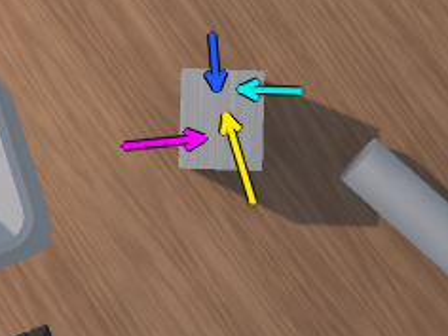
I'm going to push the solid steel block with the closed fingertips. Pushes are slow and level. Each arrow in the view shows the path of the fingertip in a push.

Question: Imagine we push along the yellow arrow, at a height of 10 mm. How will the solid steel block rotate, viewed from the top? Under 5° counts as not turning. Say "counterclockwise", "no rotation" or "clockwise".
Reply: counterclockwise
